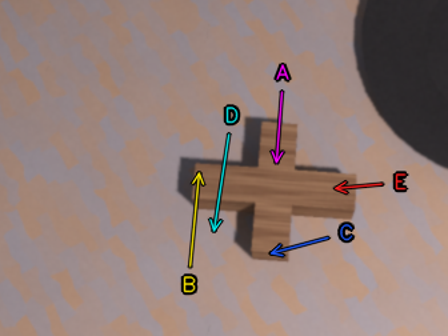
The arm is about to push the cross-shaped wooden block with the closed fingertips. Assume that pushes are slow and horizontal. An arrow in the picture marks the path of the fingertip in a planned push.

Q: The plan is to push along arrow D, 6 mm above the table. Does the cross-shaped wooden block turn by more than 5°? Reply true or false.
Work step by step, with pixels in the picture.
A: The push goes from (229, 134) to (214, 230).
In the picture, it goes mostly down.
The center of mass is at (275, 192).
The push's line passes left of the center of mass.
Pushing down, left of the center of mass, turns it counterclockwise.
Answer: true
